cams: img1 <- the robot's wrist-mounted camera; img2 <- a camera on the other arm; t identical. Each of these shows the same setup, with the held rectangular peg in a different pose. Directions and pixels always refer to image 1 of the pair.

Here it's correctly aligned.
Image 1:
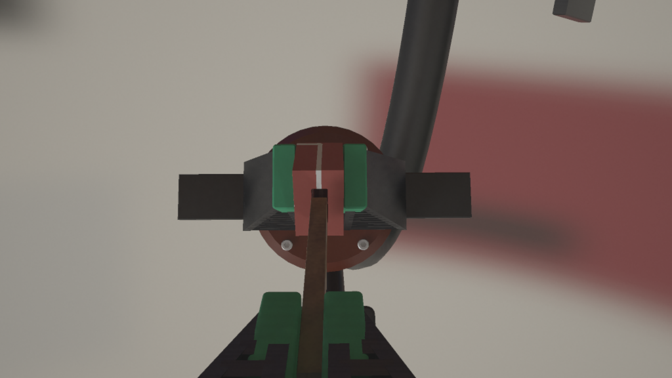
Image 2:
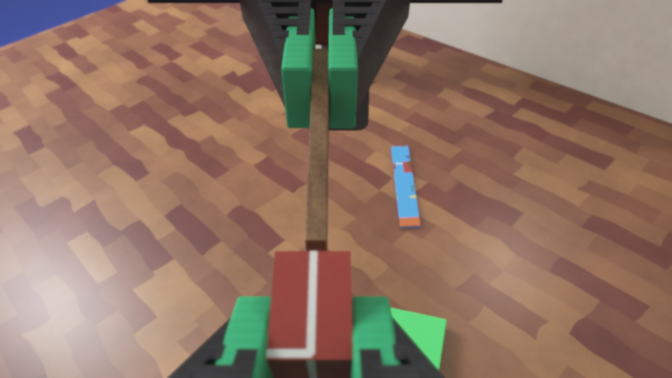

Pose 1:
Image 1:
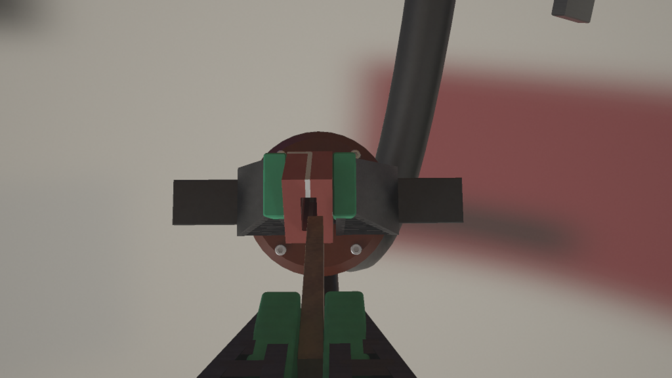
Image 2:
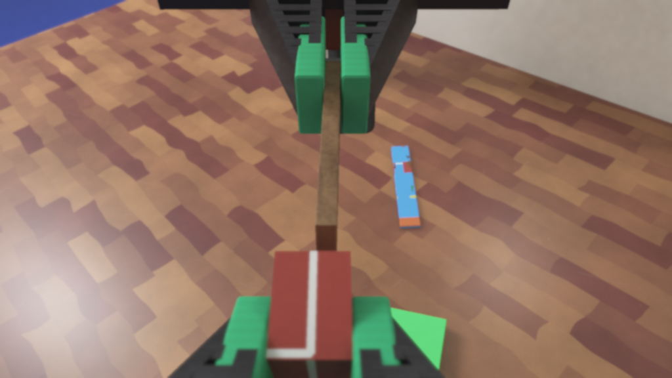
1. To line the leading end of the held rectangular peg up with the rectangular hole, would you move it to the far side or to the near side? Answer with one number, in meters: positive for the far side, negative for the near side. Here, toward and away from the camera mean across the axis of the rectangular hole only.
-0.0026

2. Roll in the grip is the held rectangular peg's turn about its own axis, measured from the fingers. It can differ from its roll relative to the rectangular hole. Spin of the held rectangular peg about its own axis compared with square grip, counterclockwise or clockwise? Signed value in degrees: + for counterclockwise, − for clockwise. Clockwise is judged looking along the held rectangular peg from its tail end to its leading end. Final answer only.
0
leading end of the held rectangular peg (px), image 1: [315, 233]
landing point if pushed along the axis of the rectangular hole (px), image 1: [316, 222]

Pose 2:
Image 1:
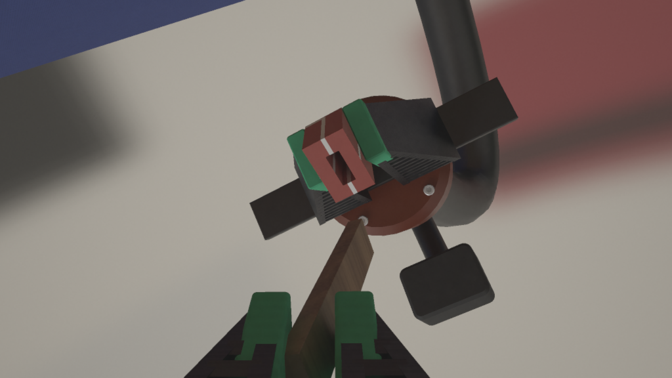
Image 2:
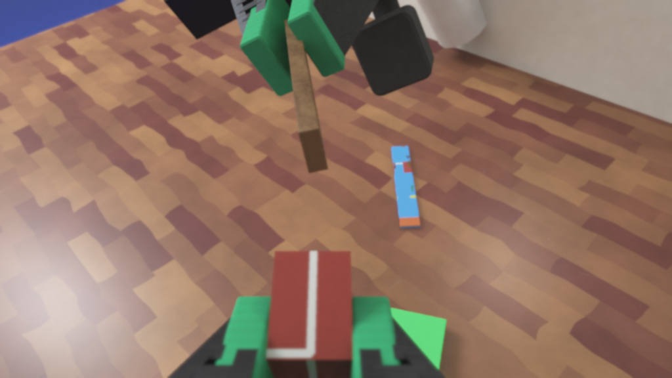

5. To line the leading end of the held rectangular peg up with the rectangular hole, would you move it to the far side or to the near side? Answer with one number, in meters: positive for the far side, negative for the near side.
-0.0110

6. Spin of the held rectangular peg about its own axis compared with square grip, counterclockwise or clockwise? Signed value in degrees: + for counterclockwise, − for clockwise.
19
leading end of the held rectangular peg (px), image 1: [361, 237]
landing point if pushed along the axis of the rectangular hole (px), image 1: [357, 199]
